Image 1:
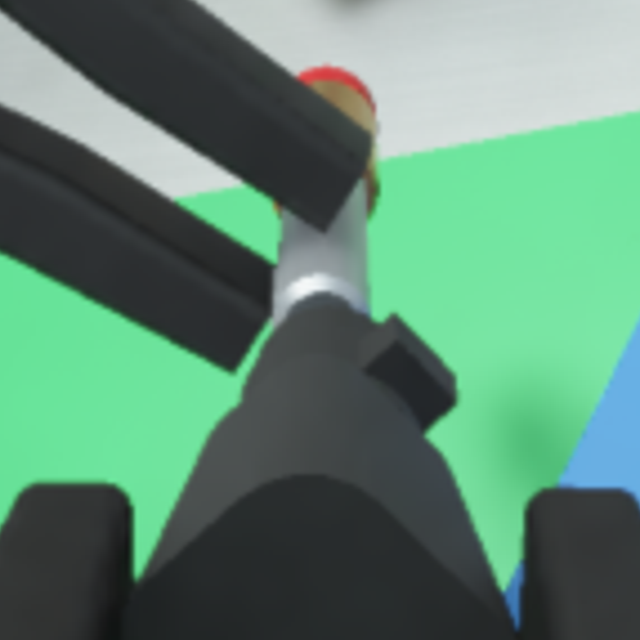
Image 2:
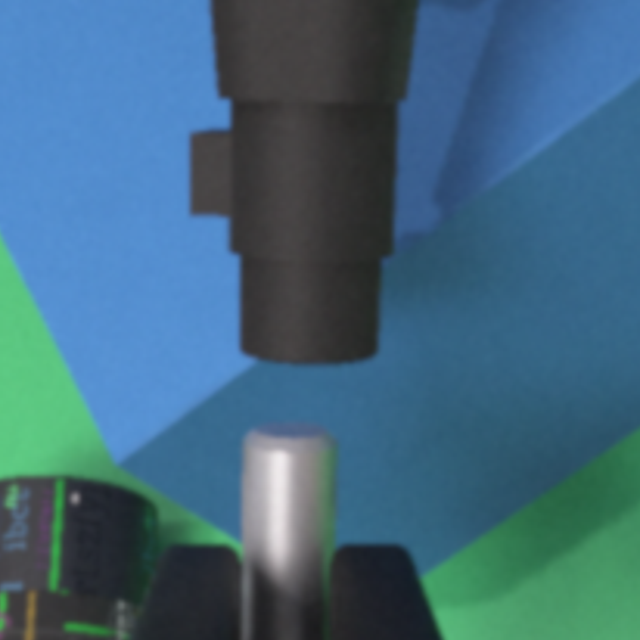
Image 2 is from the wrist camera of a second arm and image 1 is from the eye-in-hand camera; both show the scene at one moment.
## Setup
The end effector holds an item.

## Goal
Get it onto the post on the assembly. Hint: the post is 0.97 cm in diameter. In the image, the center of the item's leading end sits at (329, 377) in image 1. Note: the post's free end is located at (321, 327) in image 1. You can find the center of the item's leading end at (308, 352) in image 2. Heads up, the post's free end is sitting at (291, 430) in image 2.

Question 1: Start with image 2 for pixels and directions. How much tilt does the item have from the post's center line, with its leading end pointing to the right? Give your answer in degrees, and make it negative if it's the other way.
0
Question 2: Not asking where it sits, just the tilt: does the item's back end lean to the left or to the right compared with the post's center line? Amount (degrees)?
0°
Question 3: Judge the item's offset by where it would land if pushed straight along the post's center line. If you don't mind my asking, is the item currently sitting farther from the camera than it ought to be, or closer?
farther
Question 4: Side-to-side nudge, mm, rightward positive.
-1.6 mm
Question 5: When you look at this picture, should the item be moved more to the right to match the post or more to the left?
left
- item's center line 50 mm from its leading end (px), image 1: (328, 598)
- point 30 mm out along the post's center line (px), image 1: (319, 435)
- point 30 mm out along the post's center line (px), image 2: (297, 125)
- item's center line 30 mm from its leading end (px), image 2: (316, 41)
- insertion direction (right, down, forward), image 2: [-0.02, 0.95, 0.31]
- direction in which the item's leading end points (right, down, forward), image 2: [-0.02, 0.95, 0.31]
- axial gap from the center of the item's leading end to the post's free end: 7.7 mm
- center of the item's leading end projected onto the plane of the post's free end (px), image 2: (306, 426)
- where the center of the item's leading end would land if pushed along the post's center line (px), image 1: (330, 351)
